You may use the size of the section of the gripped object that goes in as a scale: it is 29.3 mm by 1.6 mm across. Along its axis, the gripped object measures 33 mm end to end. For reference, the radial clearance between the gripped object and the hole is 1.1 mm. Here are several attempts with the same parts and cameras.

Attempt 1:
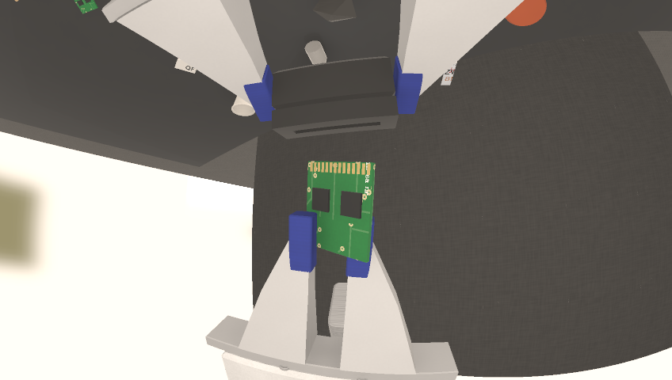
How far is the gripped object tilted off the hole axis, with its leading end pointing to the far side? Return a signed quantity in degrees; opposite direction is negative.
-8

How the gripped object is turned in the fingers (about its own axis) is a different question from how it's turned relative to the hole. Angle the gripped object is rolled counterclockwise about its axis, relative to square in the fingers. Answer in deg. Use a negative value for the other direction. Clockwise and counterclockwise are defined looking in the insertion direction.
32

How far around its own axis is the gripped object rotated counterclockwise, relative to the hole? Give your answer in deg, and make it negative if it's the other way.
32

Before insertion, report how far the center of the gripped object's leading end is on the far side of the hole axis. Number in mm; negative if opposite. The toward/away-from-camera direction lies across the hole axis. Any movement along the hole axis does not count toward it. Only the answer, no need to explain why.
0.3

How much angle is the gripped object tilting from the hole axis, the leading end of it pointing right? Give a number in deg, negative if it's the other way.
6
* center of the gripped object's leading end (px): [338, 161]
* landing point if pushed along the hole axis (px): [336, 127]

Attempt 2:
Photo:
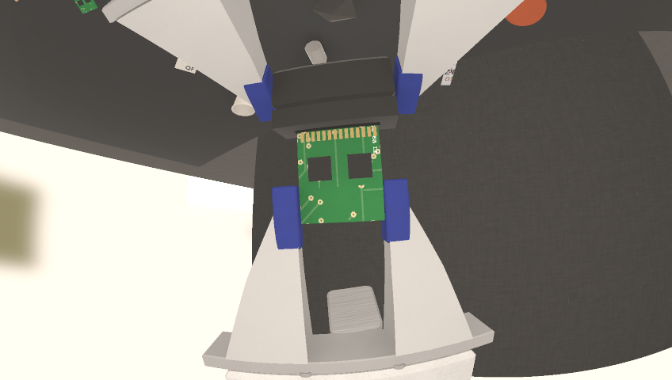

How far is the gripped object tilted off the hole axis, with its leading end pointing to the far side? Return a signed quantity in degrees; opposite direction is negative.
0

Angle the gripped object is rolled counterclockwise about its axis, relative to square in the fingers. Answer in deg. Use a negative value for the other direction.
10

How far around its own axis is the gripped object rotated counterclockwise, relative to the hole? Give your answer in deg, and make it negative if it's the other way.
0

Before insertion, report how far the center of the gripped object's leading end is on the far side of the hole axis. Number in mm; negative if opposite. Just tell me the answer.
0.0

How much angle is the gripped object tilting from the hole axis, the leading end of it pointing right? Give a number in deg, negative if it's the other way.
0
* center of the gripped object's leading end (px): [336, 128]
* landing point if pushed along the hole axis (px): [336, 127]

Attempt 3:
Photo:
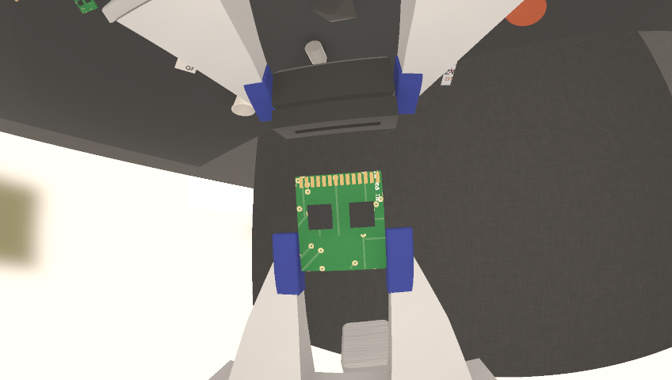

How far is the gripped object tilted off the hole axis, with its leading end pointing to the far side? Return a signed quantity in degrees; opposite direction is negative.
0

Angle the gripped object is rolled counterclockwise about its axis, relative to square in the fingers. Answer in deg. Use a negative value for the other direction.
0

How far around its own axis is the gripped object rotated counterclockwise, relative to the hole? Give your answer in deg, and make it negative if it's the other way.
-2

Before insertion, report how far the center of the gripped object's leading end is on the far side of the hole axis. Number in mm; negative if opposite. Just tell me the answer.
-2.4

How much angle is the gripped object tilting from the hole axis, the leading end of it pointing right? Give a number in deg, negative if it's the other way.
0
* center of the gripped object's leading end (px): [337, 173]
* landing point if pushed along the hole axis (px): [334, 125]

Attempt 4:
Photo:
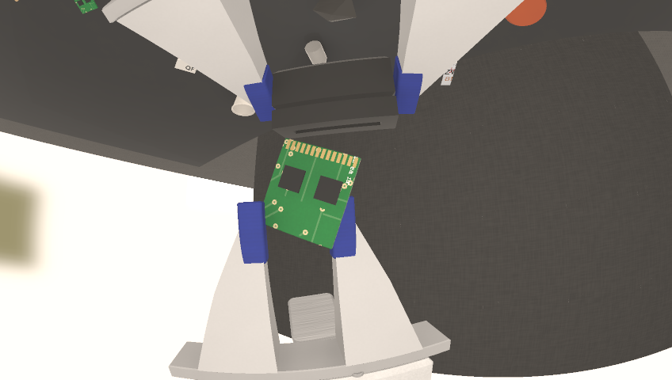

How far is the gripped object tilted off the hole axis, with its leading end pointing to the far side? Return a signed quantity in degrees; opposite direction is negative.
1

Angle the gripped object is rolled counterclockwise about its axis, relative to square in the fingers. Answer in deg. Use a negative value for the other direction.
20

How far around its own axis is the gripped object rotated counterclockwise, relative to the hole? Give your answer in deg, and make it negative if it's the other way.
1

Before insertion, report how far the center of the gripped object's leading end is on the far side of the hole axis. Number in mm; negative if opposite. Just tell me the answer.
2.2

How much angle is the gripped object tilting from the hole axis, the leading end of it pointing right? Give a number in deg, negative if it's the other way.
21
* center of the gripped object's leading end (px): [322, 147]
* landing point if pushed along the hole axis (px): [321, 130]

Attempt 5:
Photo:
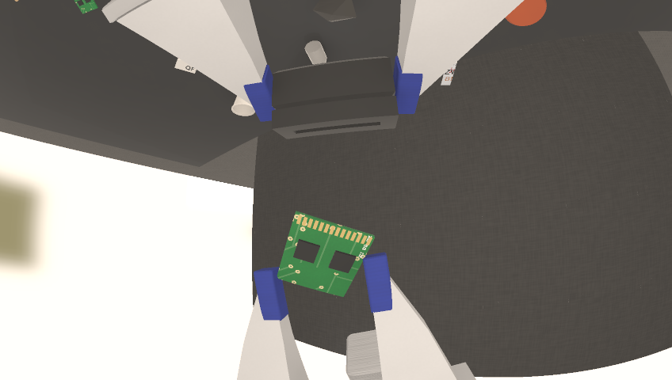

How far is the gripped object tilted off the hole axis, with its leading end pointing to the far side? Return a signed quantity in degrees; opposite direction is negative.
-27

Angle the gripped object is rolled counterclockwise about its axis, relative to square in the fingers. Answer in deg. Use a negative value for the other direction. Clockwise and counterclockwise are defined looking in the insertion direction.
-1

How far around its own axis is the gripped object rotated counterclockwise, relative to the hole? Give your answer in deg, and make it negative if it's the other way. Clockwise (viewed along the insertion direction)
-11

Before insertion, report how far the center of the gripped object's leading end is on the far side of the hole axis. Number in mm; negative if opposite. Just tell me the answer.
0.5

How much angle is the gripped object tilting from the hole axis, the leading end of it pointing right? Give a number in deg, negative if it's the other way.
22
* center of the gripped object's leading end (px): [336, 224]
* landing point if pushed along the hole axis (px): [330, 128]

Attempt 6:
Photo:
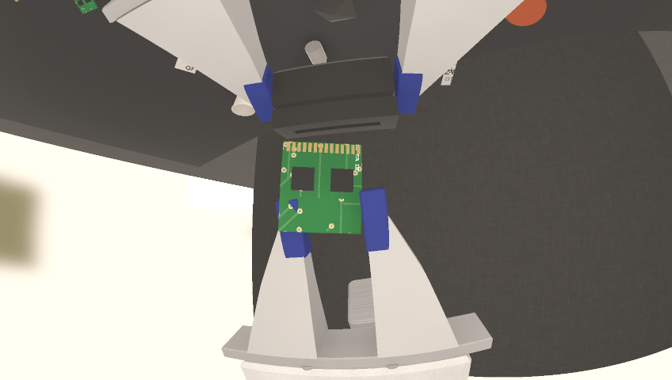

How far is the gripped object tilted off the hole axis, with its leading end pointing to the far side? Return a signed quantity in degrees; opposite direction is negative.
5

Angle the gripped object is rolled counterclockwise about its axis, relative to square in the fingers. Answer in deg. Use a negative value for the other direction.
-15

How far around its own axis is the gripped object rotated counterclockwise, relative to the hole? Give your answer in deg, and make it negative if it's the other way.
-15

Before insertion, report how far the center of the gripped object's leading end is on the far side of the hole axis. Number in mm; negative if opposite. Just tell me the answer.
4.9

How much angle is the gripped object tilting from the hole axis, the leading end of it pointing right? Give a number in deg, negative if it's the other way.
5
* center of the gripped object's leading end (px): [322, 143]
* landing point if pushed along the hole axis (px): [322, 132]

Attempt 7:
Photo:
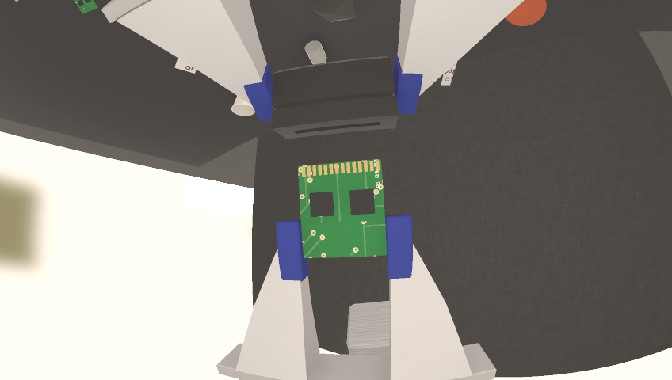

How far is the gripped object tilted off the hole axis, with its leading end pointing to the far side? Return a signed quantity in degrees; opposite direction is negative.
0

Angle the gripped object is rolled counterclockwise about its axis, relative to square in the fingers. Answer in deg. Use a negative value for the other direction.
0

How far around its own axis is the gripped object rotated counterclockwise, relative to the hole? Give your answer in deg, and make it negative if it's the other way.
0

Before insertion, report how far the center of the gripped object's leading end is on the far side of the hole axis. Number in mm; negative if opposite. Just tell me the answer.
0.0

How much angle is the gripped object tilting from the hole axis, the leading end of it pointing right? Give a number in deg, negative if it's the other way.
0
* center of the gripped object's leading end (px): [338, 162]
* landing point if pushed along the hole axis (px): [336, 127]

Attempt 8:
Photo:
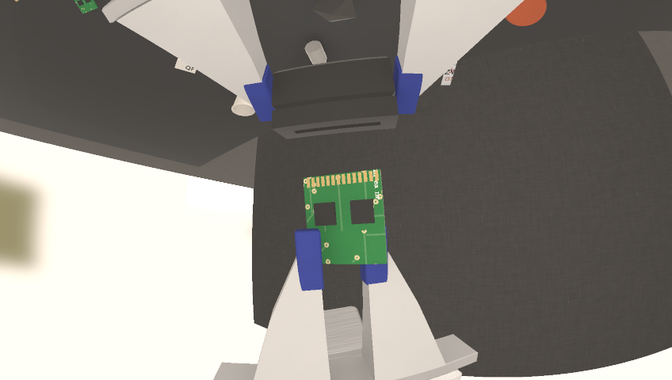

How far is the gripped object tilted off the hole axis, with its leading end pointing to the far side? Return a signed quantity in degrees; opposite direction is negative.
0

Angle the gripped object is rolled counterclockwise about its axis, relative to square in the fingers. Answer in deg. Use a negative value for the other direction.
28

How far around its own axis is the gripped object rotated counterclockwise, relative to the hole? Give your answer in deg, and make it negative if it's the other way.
11

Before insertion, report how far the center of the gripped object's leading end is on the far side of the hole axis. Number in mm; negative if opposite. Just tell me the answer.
3.4

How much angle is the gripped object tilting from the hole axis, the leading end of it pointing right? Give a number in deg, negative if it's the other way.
-1
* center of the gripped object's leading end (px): [340, 173]
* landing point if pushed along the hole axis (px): [337, 130]
